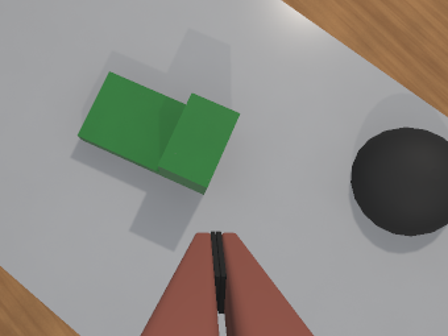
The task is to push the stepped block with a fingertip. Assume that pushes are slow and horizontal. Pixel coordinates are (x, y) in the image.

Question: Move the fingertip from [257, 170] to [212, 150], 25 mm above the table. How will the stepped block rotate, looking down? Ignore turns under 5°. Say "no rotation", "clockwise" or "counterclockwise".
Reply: no rotation
